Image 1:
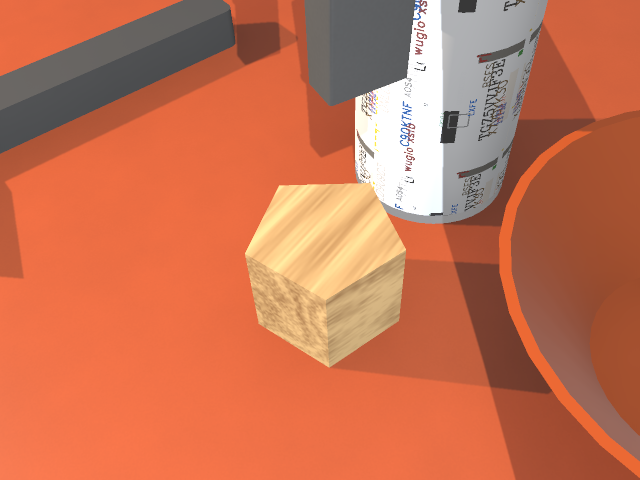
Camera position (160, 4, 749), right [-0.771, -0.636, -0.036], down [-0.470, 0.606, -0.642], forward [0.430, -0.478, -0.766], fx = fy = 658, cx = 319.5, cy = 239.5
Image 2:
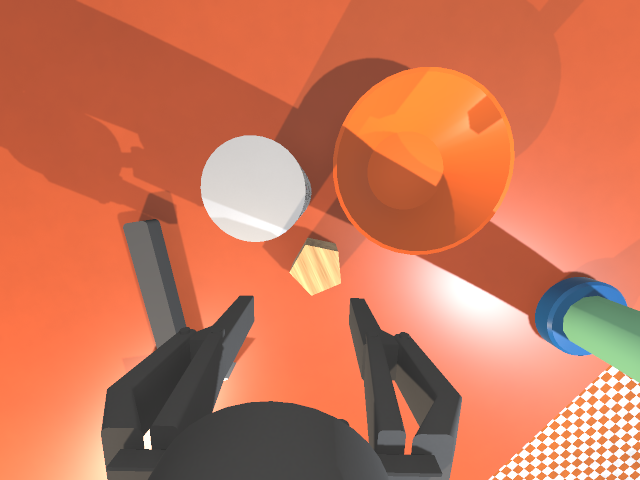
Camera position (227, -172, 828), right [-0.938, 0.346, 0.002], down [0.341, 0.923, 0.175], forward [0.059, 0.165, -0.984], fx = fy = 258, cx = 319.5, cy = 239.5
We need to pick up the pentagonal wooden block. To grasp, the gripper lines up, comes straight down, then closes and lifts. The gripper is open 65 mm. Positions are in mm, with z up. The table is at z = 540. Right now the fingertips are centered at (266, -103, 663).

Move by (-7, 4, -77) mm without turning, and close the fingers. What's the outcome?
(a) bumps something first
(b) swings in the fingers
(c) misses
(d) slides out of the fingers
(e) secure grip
c

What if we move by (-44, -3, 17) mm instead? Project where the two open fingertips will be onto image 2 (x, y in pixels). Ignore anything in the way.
(311, 293) and (418, 296)

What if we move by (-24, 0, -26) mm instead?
(290, 284) and (374, 286)

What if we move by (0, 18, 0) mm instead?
(264, 331) and (357, 334)

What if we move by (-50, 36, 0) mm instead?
(340, 331) and (434, 334)

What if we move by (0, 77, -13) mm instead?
(296, 388) and (379, 390)

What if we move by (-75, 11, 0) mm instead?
(363, 287) and (459, 289)

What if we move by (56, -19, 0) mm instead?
(166, 311) and (262, 313)

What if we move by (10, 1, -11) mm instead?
(245, 308) and (334, 310)
